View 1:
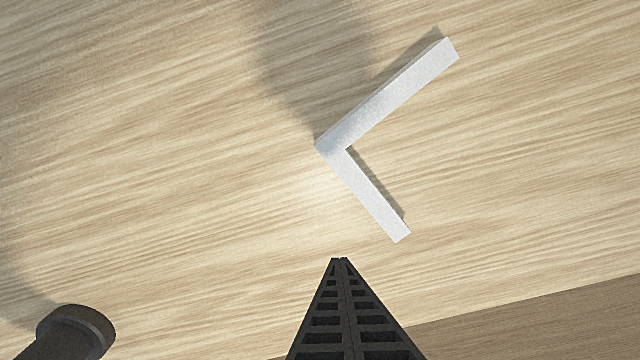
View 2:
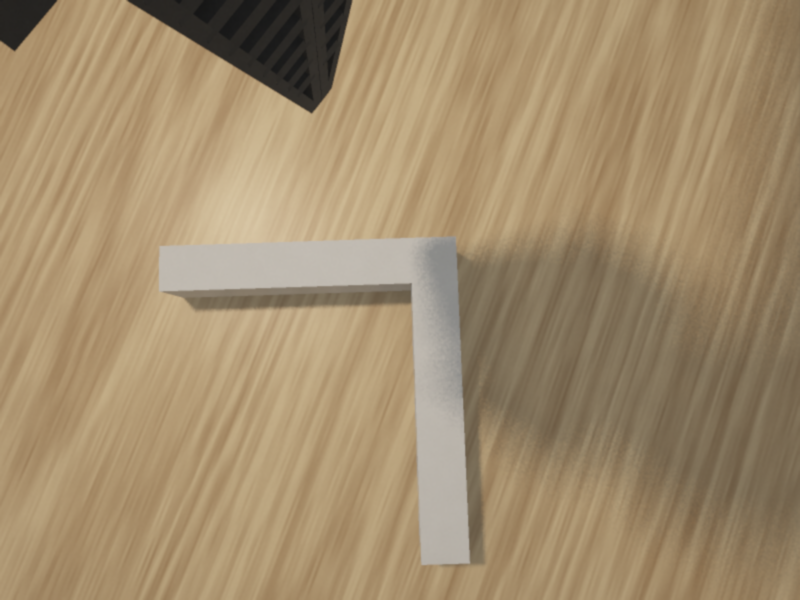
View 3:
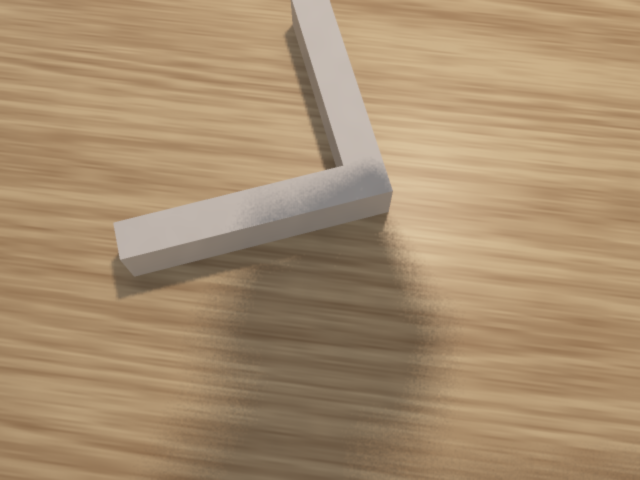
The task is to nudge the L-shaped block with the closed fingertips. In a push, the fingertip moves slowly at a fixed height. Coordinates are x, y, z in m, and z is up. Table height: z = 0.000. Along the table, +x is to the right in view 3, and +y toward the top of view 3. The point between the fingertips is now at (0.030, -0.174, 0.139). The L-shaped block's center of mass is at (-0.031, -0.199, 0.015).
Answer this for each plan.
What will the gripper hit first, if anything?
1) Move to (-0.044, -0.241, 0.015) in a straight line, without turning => The L-shaped block
